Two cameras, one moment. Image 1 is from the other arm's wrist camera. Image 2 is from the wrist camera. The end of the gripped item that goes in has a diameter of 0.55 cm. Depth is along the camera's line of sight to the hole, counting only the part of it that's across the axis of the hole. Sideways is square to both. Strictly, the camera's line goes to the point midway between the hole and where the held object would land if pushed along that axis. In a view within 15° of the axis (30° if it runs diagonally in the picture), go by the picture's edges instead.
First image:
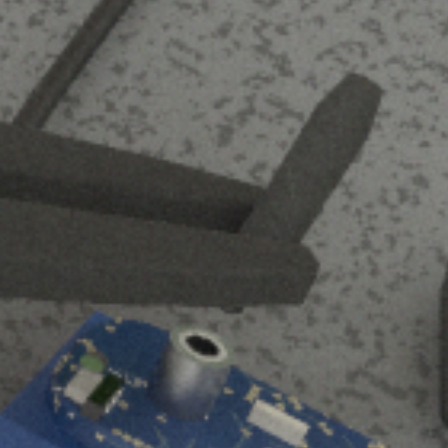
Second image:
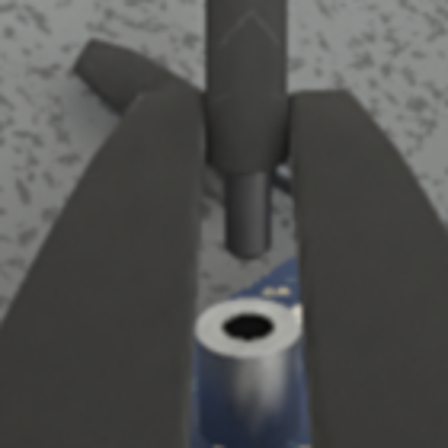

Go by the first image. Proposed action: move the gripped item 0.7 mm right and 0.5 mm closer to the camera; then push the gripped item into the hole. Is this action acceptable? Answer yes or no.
No. That move goes the wrong way. Tilt the gripped item's tail end 6 degrees left and 4 degrees closer to the camera, pivoting on its tip. Shift the gripped item 0.7 mm left and 0.5 mm closer to the camera. Then guide it straight in.
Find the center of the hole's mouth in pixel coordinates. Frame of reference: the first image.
(202, 346)
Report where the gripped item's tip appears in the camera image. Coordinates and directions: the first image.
(225, 307)
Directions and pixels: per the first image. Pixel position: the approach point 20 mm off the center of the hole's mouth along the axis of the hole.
(246, 252)
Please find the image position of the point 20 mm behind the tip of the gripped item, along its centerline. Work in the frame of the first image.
(284, 213)
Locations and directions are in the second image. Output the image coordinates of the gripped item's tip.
(247, 254)
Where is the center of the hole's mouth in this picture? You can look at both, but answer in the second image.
(248, 327)
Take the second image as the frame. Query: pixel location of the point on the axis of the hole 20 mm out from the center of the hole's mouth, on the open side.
(247, 163)
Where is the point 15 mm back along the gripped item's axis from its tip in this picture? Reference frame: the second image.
(246, 124)
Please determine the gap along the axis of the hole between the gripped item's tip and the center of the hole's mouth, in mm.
8.6
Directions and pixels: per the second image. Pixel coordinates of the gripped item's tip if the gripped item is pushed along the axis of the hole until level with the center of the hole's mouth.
(248, 322)
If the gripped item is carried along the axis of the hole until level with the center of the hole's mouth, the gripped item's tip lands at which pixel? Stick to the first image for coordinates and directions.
(207, 346)
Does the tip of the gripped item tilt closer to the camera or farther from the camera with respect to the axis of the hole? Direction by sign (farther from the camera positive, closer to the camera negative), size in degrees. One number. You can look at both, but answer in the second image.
-7
